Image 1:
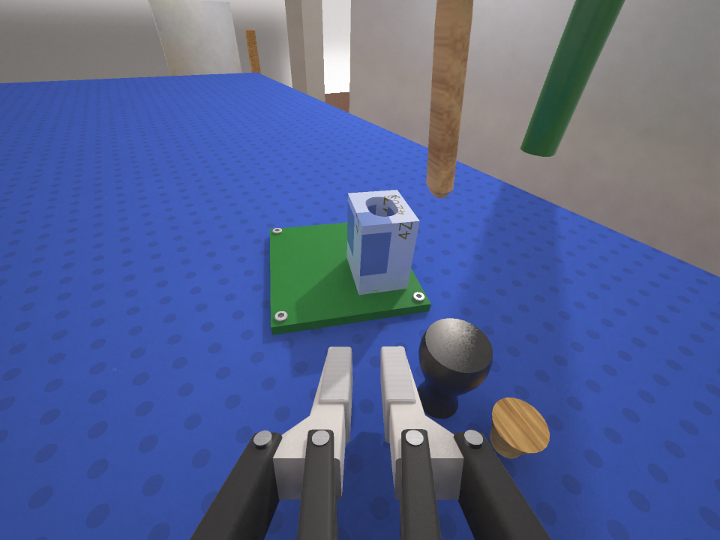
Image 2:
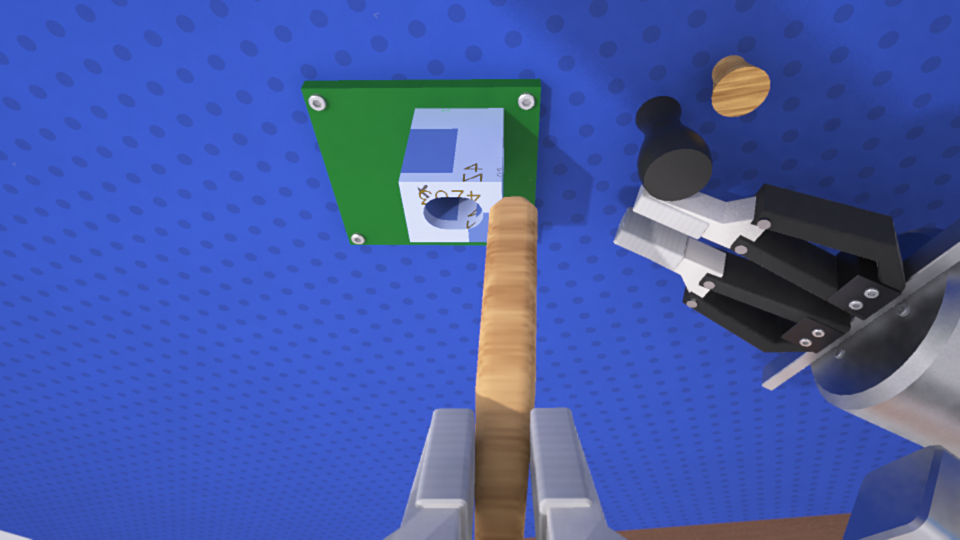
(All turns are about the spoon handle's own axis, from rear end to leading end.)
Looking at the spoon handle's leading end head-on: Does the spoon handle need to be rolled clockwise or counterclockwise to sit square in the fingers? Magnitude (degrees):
counterclockwise, 3.8 deg
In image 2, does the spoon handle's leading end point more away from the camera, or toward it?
away
